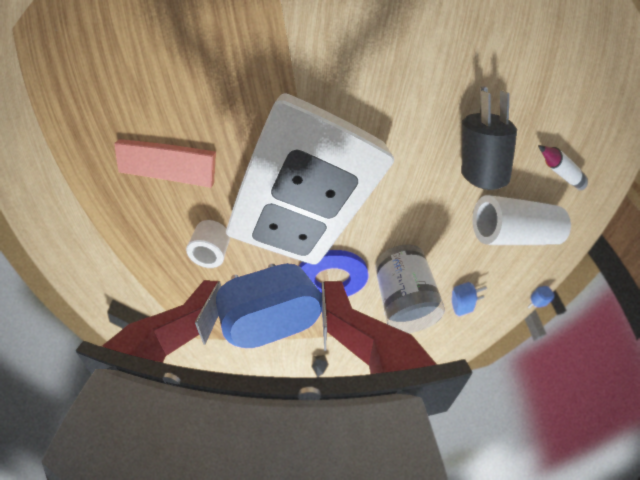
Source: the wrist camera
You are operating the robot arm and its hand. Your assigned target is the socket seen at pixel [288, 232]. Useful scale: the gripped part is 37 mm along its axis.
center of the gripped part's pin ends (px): (253, 272)
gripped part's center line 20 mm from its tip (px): (264, 296)
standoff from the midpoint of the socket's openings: 35 mm
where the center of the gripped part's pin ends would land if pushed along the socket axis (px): (262, 225)

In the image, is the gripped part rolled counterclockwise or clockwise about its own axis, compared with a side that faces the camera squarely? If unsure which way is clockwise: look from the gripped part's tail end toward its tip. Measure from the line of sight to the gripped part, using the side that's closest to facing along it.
clockwise

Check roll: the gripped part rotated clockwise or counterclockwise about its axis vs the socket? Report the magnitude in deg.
27 degrees counterclockwise

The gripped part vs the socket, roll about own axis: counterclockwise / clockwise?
counterclockwise

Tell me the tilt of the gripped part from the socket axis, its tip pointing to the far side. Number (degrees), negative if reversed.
22

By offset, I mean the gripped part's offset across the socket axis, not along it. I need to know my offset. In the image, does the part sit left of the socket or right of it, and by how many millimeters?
Left of it, 16 mm

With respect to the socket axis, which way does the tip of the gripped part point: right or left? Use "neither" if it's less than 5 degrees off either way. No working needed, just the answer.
left

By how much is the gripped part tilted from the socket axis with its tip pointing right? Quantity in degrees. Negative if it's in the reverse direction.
-21
